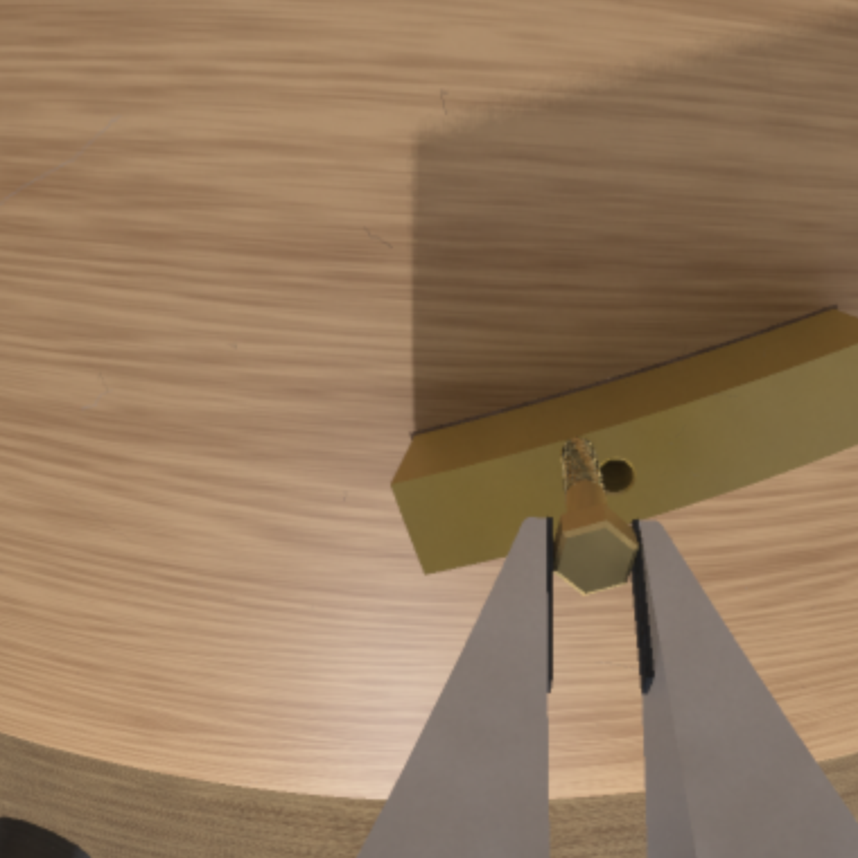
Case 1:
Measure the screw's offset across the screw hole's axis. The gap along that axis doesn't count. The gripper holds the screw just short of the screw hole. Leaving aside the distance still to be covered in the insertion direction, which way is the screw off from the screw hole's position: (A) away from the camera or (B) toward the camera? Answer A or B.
B
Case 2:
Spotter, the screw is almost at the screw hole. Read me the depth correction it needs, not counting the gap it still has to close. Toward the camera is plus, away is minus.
-8.6 mm
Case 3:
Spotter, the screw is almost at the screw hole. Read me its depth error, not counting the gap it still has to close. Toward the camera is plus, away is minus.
+8.6 mm
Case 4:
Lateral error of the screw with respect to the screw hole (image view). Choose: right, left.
Left
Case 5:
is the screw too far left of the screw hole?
yes
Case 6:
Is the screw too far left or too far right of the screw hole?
left
